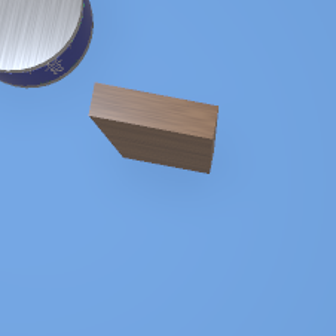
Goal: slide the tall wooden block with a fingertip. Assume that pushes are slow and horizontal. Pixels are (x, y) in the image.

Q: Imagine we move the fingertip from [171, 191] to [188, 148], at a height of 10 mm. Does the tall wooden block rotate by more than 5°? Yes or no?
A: Yes
